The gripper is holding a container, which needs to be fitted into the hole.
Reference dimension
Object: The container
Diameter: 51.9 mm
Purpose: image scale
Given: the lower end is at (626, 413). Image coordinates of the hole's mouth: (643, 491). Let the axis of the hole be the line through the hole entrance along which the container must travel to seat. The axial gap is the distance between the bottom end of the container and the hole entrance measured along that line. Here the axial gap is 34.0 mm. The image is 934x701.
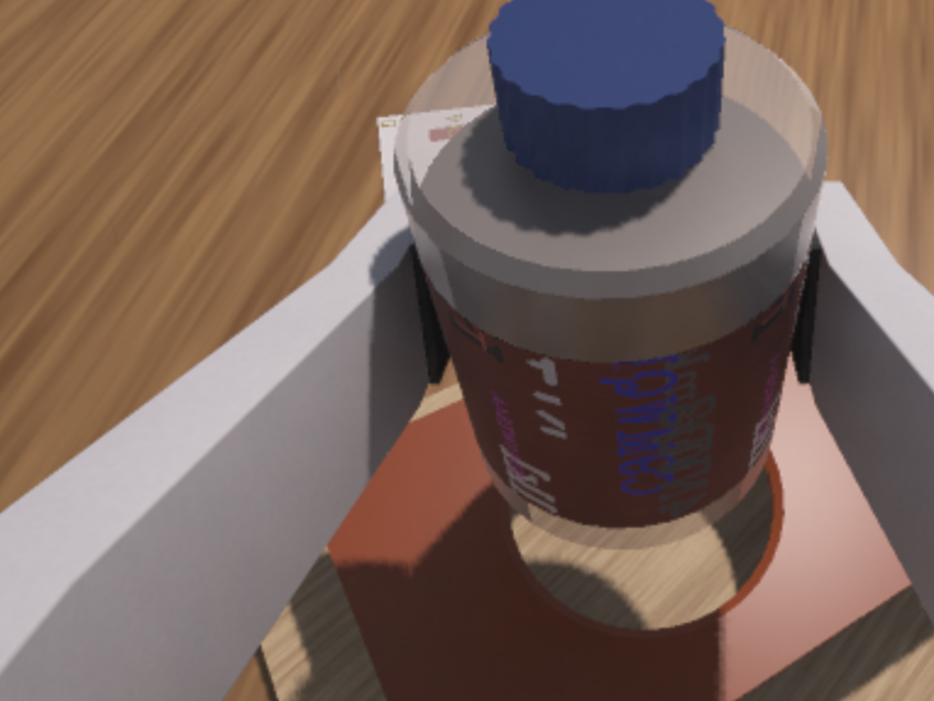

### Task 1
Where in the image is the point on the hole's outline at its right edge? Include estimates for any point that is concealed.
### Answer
(774, 503)

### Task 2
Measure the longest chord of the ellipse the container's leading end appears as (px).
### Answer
271 px

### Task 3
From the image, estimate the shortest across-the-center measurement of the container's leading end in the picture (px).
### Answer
234 px

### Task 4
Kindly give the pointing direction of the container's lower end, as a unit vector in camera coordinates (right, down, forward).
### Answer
[0.00, 0.64, 0.77]

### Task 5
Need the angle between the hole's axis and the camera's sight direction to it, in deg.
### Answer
25°

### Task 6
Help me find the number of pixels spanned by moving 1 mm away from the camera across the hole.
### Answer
4.5

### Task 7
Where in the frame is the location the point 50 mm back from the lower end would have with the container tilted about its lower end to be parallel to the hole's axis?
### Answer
(640, 226)

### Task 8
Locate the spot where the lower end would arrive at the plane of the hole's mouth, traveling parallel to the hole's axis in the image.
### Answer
(620, 495)

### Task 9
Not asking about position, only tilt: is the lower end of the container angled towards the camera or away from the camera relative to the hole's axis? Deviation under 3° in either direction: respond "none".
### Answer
none

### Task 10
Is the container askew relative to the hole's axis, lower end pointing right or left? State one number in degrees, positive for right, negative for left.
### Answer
+4

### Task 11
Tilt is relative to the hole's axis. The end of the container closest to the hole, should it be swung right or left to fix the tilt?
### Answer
It should be swung left.

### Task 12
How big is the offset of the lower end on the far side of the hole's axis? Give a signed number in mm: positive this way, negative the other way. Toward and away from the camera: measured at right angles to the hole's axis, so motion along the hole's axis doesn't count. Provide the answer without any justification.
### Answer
-1.5
